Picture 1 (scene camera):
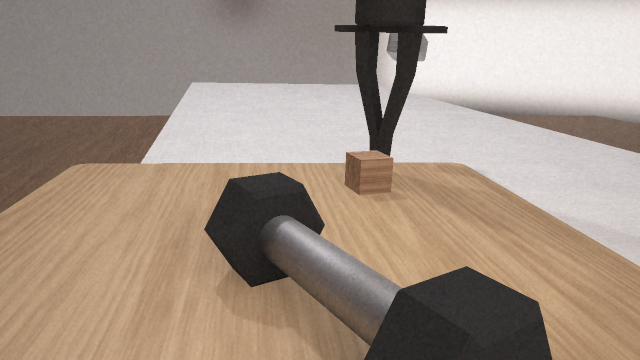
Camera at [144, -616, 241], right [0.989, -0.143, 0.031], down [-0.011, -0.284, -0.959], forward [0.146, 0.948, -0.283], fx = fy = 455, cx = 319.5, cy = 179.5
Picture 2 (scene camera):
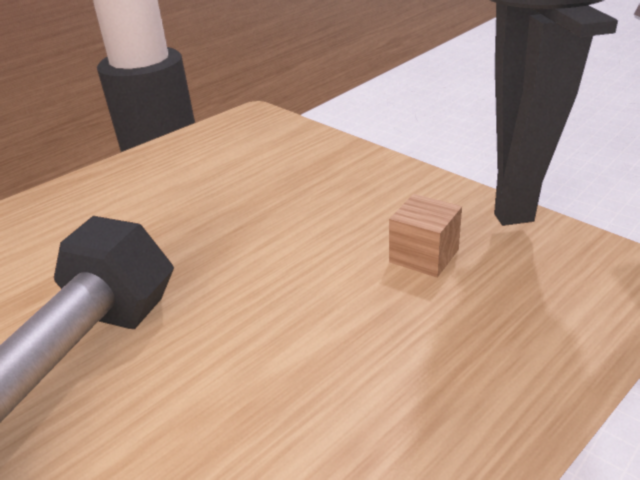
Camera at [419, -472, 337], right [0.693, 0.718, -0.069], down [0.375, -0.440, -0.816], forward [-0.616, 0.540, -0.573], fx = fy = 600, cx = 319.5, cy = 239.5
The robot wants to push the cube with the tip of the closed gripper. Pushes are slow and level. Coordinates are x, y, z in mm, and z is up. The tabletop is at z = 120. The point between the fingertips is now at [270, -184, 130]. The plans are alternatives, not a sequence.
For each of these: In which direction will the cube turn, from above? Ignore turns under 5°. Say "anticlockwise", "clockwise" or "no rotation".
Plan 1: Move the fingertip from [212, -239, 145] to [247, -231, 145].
clockwise
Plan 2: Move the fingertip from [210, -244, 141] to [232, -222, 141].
clockwise
